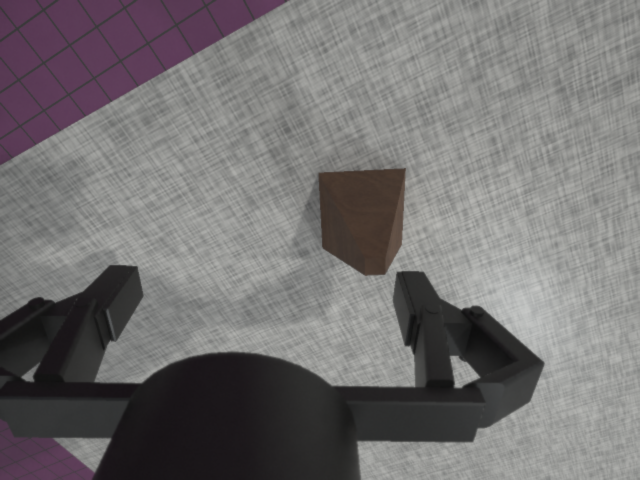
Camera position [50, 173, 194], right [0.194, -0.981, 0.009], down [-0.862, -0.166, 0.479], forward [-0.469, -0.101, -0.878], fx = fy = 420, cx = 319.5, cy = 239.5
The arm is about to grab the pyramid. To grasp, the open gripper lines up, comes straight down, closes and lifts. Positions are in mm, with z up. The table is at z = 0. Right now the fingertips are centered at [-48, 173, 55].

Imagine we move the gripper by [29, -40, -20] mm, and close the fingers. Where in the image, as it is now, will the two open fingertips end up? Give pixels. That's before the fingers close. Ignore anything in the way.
[257, 211] and [497, 217]

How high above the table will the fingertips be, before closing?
34 mm

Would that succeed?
Yes
